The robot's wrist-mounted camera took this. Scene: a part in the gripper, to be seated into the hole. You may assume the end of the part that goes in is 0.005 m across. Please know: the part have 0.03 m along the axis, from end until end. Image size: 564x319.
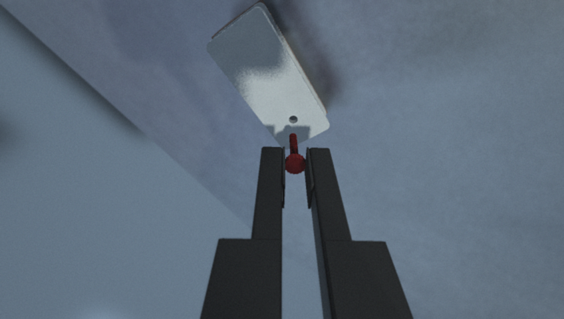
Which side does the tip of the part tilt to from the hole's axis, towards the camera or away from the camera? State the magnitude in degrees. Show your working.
If it were straight, the part would be seen about 33° from end-on
It's seen about 33° from end-on
Its tail end leans 33 - 33 = 0°
Final answer: 0°

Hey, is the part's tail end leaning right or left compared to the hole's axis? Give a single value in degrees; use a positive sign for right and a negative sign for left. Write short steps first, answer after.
Tip at [292, 136]
30 mm back along its center line: [295, 165]
If it were straight, that would be at [294, 165]
The difference has a component of 0.7 px right
At about 1.83 px/mm, that's 0.7 / 1.83 = 0.4 mm
Its tail end leans asin(0.4 / 30) = 1° that way, so its tip points left
Final answer: 1
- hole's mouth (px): [293, 119]
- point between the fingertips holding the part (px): [295, 158]
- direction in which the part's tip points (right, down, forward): [-0.01, -0.62, 0.79]
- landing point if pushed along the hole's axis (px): [292, 119]
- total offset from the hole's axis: 0.9 mm
